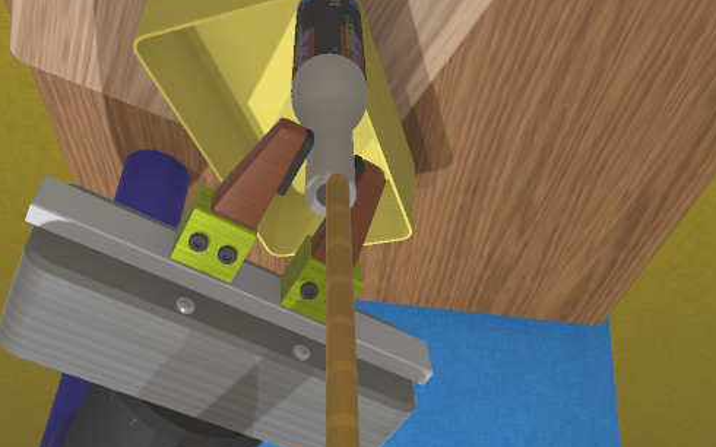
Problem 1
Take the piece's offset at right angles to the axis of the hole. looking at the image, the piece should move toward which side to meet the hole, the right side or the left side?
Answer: the left side

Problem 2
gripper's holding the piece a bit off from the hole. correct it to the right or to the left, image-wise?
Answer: to the left

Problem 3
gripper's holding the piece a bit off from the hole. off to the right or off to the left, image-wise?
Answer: to the right

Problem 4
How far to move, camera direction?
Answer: 3 mm away from the camera.

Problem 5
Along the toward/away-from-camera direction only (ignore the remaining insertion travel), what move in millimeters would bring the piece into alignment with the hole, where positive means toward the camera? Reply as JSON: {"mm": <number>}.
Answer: {"mm": -3}
